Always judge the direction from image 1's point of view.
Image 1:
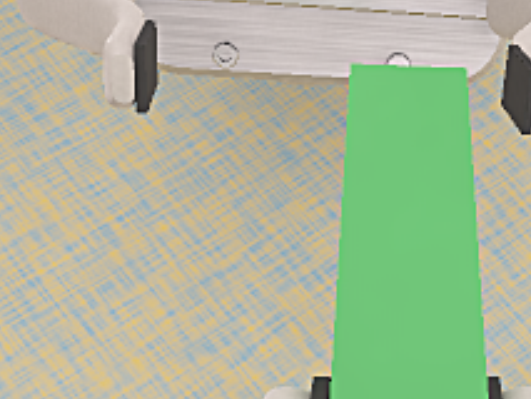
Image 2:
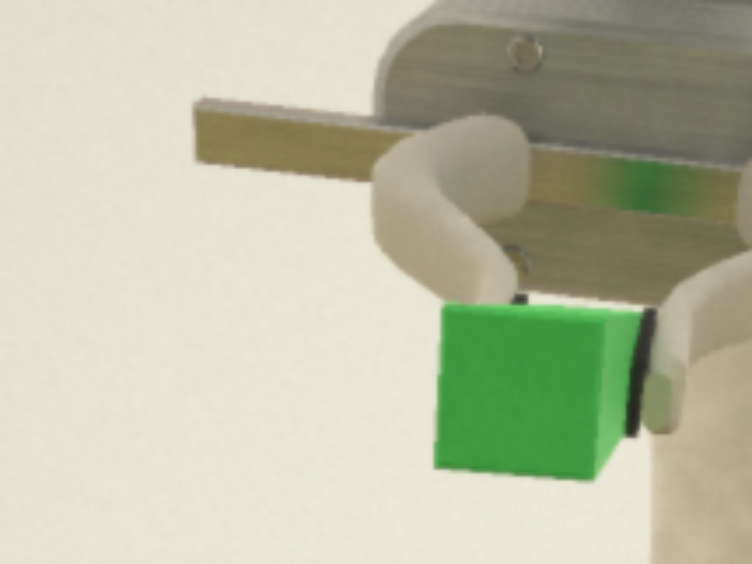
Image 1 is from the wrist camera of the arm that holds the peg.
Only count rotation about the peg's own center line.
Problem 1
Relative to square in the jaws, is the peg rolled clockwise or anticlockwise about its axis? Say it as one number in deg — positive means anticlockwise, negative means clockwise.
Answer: -2
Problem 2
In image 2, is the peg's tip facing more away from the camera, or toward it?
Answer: toward
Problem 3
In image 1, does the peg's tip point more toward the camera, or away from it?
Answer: away
